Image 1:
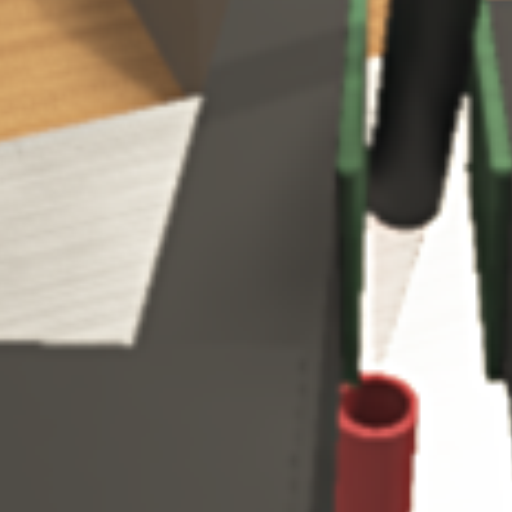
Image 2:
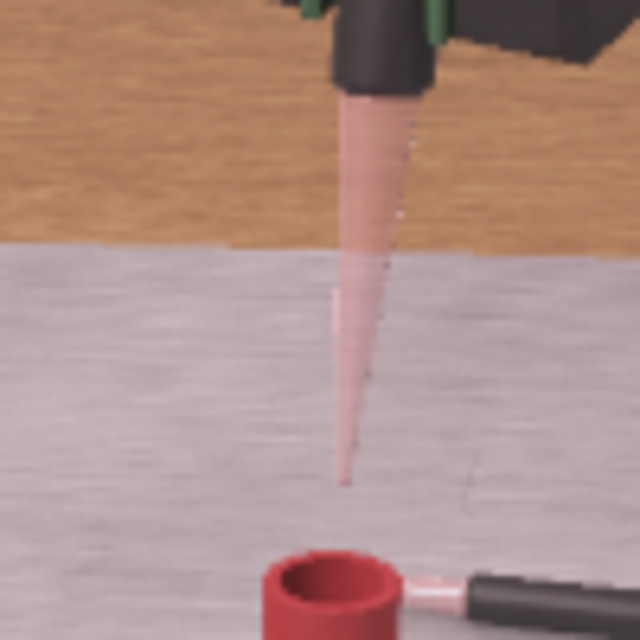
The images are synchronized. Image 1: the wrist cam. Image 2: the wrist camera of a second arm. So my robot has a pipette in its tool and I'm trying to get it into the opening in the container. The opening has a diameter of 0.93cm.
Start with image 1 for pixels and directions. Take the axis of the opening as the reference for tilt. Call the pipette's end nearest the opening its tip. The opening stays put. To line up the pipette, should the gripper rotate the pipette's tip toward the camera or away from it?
Rotate the tip 13° toward the camera.
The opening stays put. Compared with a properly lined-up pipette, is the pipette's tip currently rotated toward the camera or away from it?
The tip is rotated 13° away from the camera.
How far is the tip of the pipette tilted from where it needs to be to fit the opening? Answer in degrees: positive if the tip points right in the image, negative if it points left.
-3°
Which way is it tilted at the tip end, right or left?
left
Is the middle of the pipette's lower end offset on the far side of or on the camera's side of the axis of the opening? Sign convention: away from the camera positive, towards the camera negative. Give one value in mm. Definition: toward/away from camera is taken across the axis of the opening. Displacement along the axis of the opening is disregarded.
-1.2
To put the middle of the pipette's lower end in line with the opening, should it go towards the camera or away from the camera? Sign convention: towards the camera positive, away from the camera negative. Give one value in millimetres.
-1.2
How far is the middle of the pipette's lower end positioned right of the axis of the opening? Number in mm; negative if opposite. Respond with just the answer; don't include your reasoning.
0.1
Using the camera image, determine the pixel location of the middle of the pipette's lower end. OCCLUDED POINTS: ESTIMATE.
(377, 363)
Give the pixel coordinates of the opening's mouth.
(375, 403)
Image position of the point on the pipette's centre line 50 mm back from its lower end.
(419, 97)
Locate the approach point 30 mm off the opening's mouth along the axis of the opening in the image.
(383, 227)
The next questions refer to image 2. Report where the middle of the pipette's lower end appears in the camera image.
(342, 484)
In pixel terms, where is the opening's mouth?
(332, 580)
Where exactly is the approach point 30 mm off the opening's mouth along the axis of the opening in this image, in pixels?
(343, 253)
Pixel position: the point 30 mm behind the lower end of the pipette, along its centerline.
(377, 127)
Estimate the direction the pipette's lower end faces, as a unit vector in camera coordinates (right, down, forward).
[-0.04, 0.94, 0.34]
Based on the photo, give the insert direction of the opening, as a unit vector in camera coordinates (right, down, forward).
[0.06, 0.84, 0.53]
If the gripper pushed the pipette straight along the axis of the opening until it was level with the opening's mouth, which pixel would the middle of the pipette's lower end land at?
(338, 575)
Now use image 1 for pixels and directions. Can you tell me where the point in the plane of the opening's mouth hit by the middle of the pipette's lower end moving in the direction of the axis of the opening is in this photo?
(375, 410)
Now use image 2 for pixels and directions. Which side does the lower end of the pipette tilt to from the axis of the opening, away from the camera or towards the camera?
Towards
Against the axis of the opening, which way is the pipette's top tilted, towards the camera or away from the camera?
Away
